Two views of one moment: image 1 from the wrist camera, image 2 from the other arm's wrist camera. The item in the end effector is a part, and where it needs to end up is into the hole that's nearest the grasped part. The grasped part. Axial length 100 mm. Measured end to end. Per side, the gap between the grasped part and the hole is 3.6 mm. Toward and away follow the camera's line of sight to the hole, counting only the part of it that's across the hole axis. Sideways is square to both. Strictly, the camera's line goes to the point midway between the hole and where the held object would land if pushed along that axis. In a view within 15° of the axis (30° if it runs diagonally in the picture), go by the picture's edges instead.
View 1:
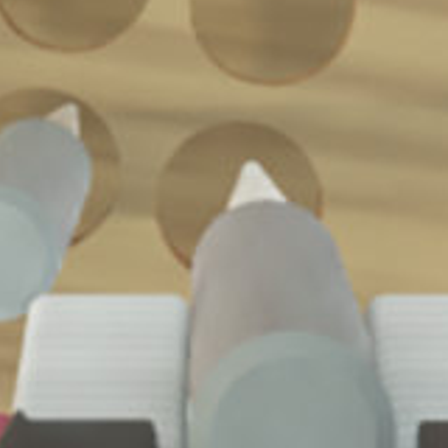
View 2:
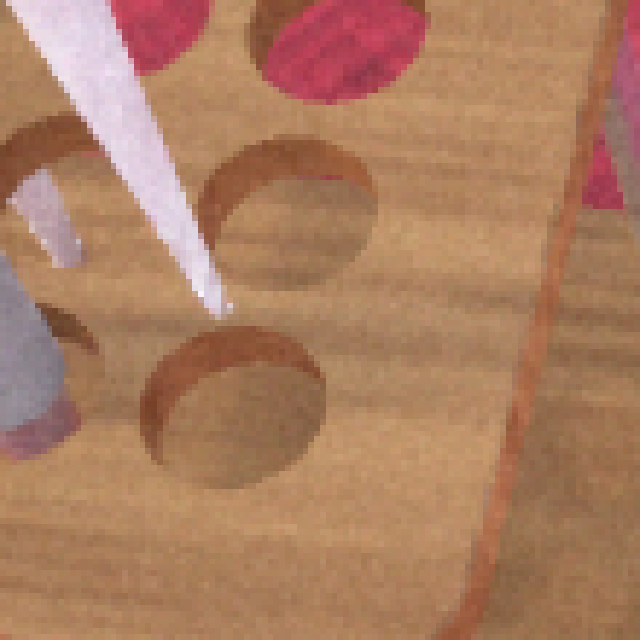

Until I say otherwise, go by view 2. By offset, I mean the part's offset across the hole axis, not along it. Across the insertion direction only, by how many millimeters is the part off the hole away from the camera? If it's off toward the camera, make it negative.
+3 mm
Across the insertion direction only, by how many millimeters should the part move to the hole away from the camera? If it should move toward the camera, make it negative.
-3 mm
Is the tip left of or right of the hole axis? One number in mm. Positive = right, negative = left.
3
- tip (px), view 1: (251,171)
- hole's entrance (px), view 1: (239,204)
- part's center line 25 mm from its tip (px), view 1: (257,211)
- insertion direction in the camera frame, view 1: [0.01, -0.03, 1.00]
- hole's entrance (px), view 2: (232,407)
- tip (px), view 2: (219,308)
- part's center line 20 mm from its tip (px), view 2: (139,154)
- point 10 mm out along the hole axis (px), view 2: (194,338)
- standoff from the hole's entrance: 8 mm
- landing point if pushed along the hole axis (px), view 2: (248,363)
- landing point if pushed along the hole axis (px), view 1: (249,160)
